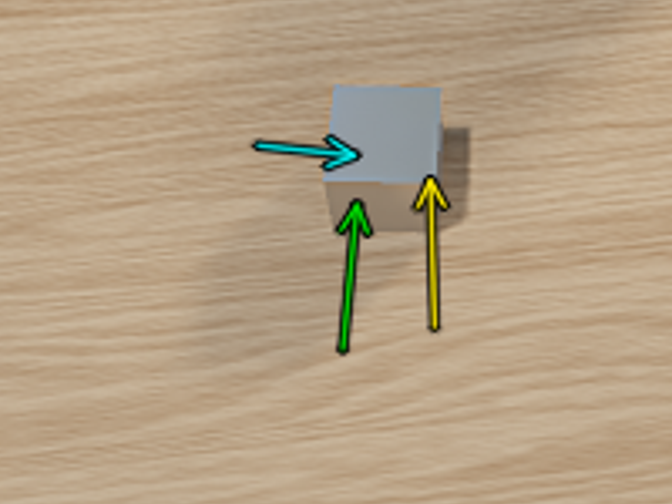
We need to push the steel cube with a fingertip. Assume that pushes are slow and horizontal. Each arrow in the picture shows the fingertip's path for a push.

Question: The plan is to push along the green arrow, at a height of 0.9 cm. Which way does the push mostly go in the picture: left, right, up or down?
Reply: up

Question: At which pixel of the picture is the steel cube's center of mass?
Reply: (386, 159)

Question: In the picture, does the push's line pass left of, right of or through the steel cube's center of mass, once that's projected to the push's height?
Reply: Left of it

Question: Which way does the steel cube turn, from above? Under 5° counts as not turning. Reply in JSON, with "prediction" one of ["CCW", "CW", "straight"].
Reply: {"prediction": "CW"}
